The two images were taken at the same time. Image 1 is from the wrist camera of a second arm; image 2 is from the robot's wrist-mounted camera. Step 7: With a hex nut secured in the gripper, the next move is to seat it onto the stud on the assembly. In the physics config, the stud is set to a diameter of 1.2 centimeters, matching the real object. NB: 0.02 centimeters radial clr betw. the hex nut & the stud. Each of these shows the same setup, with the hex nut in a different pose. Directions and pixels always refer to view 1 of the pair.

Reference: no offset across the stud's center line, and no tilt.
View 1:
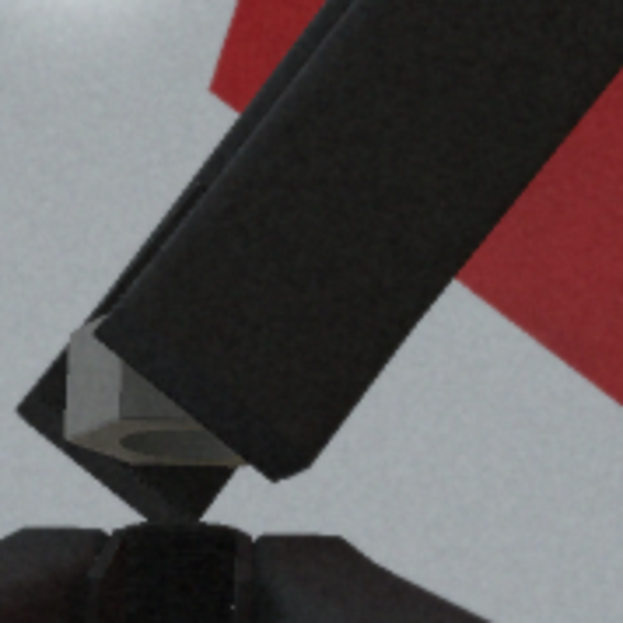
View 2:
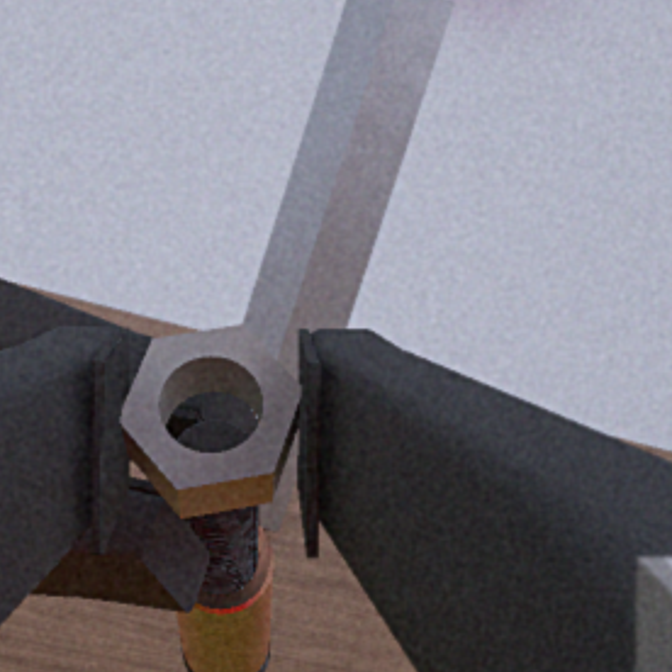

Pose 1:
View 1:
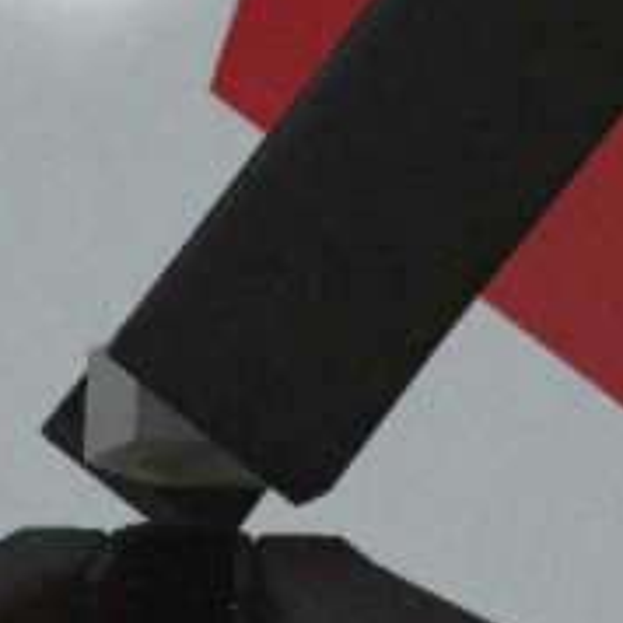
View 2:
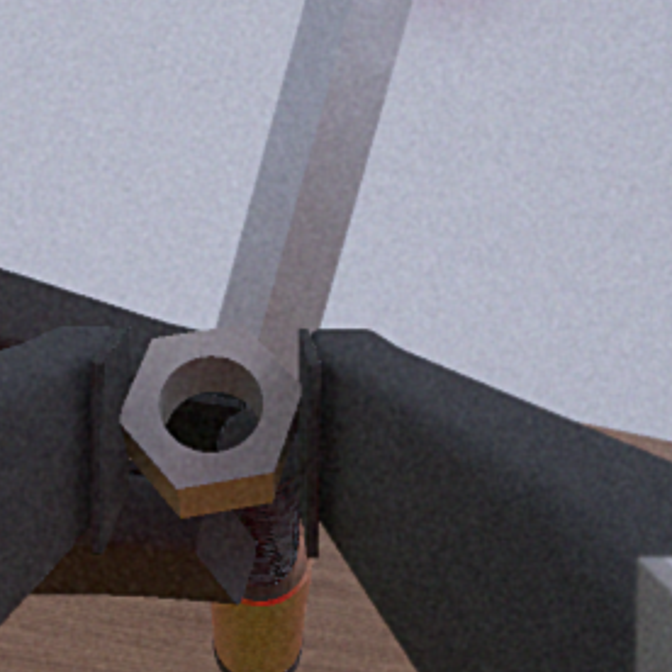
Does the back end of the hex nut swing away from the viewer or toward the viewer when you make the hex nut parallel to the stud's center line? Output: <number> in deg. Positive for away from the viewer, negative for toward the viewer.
0
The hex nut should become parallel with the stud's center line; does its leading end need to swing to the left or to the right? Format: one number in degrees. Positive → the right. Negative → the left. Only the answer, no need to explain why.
0
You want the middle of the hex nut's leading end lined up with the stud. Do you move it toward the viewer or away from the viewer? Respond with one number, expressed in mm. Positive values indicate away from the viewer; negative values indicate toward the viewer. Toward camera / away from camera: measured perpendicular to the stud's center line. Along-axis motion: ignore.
+6
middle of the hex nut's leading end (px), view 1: (209, 466)
